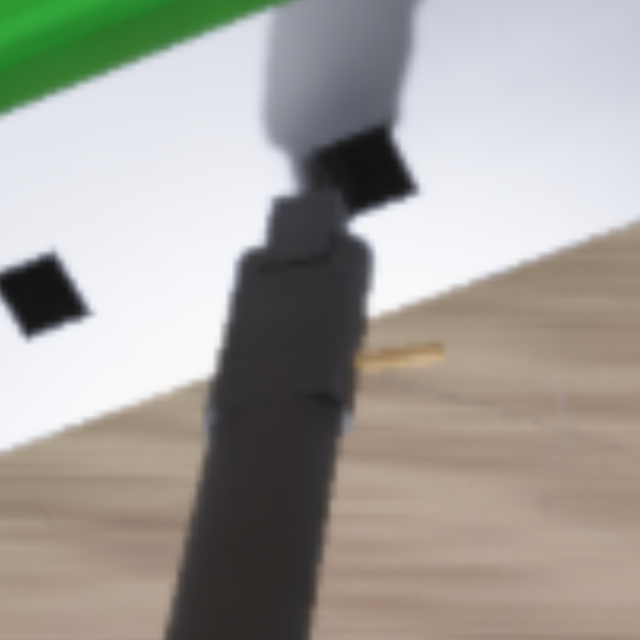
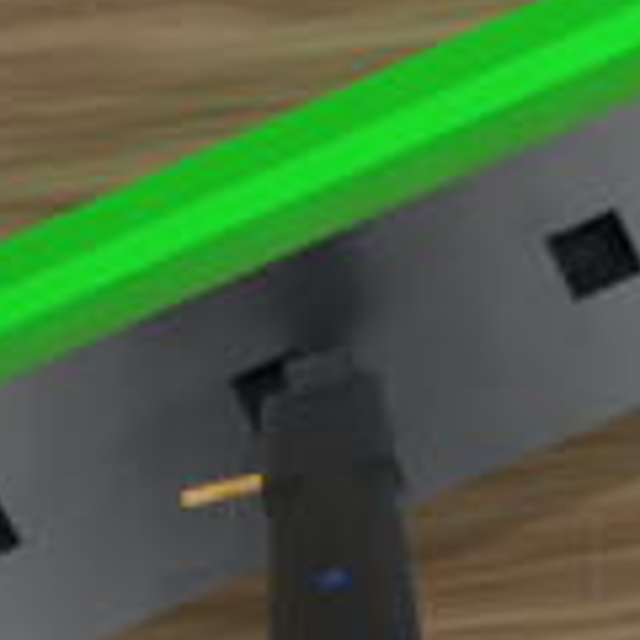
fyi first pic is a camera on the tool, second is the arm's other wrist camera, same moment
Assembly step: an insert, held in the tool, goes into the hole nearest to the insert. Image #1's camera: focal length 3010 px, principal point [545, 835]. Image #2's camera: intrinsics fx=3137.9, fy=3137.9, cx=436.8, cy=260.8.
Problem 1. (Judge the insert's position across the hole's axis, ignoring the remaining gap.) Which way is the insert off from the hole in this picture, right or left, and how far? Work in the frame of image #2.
Right, 3.3 mm

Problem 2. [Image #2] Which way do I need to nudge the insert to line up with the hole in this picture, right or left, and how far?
Left, 3.3 mm

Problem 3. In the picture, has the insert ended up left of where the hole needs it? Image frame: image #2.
No

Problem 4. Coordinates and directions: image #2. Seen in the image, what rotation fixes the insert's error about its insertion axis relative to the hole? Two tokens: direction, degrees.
anticlockwise 12

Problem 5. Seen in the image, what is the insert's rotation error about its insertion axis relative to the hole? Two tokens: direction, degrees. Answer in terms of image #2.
clockwise 12

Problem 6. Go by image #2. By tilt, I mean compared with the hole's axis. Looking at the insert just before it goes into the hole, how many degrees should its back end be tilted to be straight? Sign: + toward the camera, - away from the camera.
-7°

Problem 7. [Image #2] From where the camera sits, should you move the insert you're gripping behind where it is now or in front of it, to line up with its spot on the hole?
Behind

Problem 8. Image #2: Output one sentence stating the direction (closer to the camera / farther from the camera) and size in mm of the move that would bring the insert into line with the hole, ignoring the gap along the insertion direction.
Move it 2.1 mm farther from the camera.
